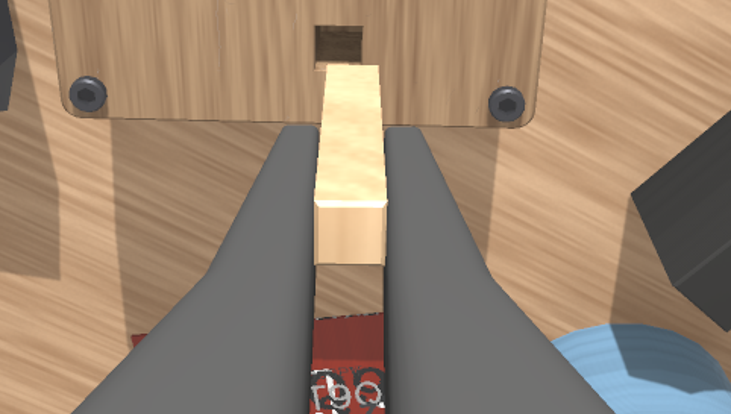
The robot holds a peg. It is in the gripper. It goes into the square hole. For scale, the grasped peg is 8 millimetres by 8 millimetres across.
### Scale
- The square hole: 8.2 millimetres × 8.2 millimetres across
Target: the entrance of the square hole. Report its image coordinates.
[338, 48]
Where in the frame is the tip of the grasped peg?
[352, 87]
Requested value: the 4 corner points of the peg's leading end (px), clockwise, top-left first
[330, 66], [374, 67], [373, 108], [330, 108]
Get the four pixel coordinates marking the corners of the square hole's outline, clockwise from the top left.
[314, 26], [362, 27], [361, 71], [314, 70]
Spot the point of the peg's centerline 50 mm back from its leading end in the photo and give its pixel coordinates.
[350, 231]
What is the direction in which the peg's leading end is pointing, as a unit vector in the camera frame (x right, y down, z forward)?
[-0.01, -0.35, 0.94]
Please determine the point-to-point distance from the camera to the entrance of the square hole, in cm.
17.1 cm
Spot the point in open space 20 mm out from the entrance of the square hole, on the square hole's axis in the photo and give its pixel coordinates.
[333, 96]
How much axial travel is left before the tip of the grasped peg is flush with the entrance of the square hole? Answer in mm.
17.3 mm
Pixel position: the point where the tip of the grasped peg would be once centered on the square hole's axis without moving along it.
[334, 89]
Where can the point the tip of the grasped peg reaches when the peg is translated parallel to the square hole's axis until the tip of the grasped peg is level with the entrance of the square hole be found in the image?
[354, 47]
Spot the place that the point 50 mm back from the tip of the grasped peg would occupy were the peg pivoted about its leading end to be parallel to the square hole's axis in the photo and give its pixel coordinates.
[341, 269]
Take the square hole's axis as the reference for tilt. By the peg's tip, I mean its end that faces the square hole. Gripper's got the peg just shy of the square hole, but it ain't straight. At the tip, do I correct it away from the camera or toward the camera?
Toward
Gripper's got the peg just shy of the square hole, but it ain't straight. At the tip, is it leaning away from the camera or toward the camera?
Away
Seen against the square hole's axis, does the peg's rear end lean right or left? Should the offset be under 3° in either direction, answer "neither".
neither
